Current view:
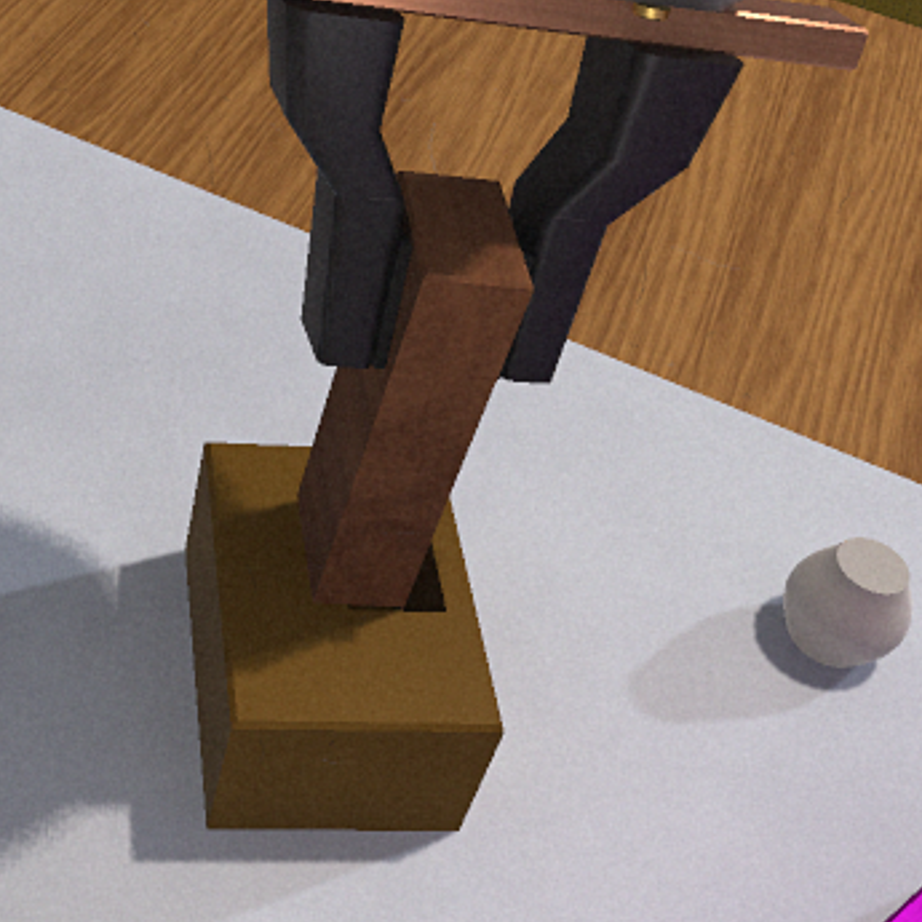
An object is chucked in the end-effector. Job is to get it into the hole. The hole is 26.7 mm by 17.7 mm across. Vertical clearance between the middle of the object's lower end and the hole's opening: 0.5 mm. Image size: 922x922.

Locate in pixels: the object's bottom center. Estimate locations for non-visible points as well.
[348, 552]

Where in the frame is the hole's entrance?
[386, 553]

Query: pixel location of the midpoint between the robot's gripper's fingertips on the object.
[424, 349]

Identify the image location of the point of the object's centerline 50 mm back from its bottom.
[422, 343]

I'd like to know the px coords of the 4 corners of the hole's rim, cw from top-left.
[329, 496], [422, 500], [446, 612], [348, 609]

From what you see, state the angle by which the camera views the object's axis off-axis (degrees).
44°

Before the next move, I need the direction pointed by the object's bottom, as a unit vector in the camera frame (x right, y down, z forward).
[-0.19, 0.67, 0.72]

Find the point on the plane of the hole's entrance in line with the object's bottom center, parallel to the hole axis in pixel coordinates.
[347, 553]

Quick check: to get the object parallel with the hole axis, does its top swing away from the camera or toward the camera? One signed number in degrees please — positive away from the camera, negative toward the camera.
-1

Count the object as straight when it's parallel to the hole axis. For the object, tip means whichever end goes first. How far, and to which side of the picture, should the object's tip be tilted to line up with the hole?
2° to the right

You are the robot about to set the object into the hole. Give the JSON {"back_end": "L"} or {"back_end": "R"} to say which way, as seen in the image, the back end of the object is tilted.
{"back_end": "R"}

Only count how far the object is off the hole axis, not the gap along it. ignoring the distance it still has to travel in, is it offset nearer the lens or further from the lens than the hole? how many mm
nearer the lens, 3.0 mm

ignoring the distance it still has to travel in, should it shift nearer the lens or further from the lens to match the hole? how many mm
further from the lens, 3.0 mm

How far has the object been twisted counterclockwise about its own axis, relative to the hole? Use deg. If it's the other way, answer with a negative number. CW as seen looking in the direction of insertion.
0

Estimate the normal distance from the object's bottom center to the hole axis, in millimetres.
7.3 mm
